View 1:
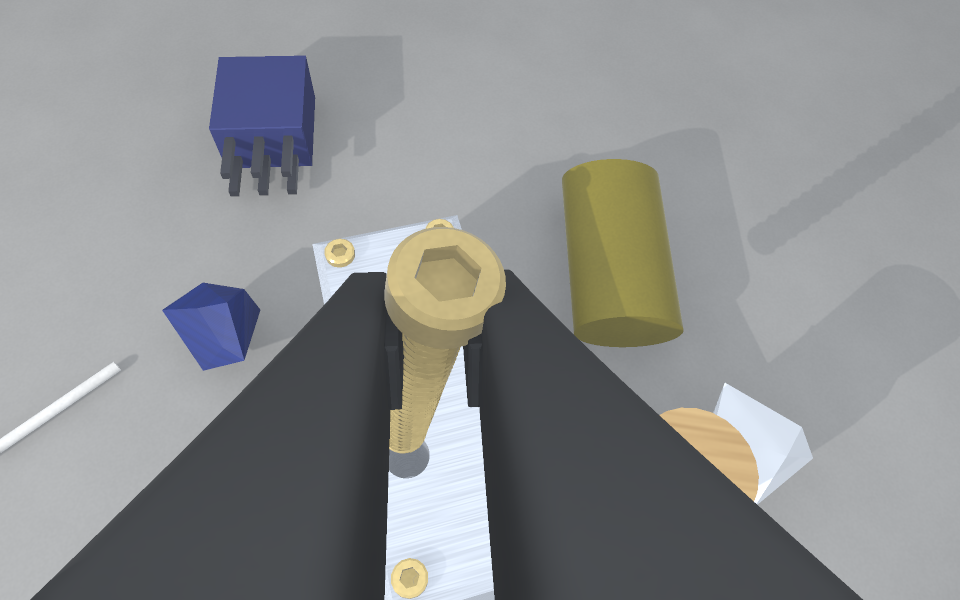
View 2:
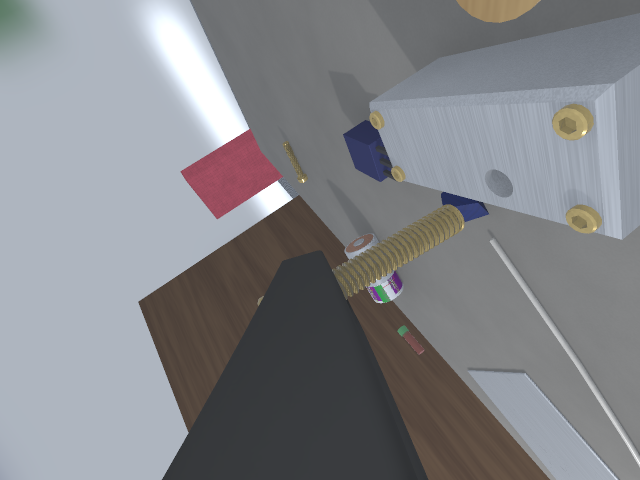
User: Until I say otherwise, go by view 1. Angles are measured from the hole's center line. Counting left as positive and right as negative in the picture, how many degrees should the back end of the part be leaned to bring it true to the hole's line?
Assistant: 8°
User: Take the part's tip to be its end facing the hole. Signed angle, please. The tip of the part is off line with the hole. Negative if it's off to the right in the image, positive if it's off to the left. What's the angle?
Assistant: 8°
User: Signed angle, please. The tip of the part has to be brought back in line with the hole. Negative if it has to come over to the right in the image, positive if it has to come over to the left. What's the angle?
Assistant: -8°
